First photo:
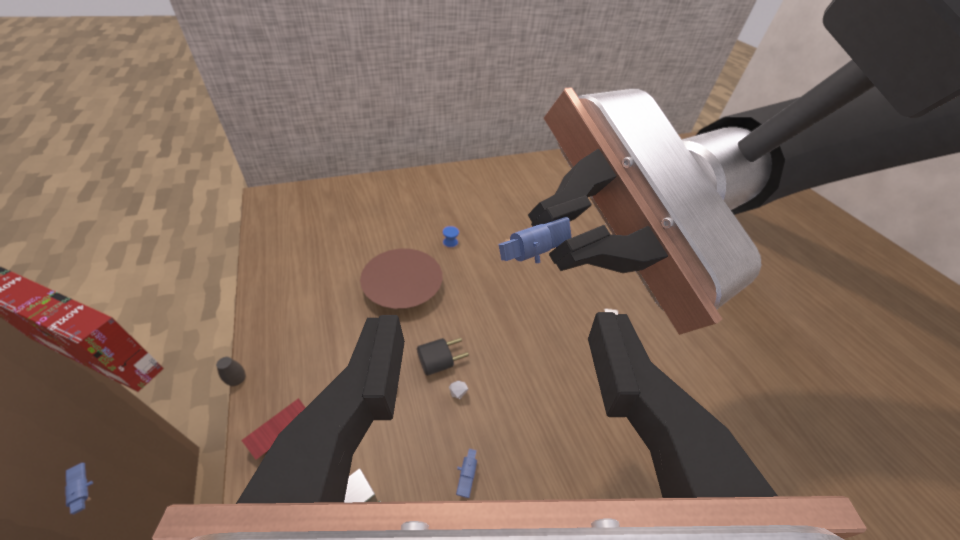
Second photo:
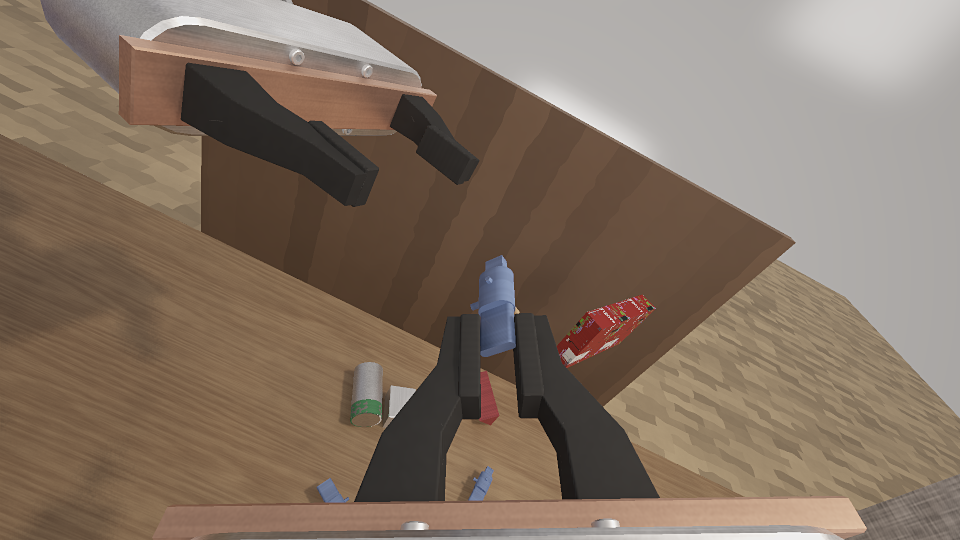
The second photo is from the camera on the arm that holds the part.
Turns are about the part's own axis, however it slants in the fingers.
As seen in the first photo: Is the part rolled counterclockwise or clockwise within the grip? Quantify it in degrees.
31° clockwise
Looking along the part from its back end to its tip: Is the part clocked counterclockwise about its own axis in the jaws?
yes
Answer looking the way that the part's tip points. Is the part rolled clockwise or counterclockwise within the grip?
counterclockwise
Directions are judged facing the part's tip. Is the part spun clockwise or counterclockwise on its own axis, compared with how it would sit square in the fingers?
clockwise
